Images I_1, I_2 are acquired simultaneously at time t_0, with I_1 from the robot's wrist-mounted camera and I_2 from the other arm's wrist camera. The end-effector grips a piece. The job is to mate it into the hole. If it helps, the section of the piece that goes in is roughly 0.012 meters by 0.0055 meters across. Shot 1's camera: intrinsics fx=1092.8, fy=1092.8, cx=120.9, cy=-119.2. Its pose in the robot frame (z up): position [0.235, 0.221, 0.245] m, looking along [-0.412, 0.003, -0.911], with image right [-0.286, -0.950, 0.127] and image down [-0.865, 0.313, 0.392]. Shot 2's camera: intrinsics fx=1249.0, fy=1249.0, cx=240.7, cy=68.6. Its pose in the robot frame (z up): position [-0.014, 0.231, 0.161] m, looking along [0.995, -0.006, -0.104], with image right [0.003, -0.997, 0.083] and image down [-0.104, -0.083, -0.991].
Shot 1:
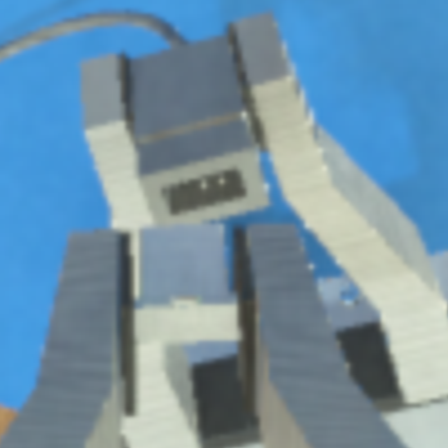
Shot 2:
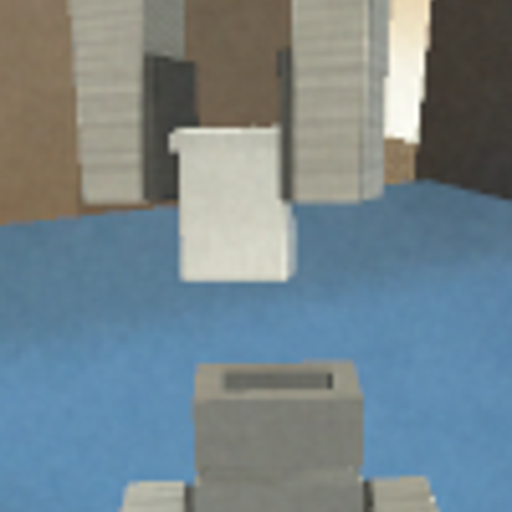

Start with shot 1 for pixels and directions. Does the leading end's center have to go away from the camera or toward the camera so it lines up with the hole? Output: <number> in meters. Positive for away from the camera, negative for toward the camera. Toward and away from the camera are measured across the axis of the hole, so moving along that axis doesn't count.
0.0016
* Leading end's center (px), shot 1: [181, 238]
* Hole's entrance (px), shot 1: [204, 192]
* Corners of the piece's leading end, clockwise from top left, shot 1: [138, 225], [222, 221], [223, 252], [141, 256]
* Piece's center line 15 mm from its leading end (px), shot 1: [185, 315]
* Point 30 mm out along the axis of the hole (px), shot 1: [226, 349]
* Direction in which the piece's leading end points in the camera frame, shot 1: [0.01, -0.36, 0.93]
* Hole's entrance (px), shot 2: [276, 380]
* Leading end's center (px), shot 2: [239, 277]
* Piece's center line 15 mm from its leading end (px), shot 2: [233, 144]
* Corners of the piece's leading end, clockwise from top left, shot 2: [181, 282], [194, 272], [296, 272], [287, 282]
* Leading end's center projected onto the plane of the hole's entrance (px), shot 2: [241, 373]
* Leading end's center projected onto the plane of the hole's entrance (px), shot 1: [176, 186]
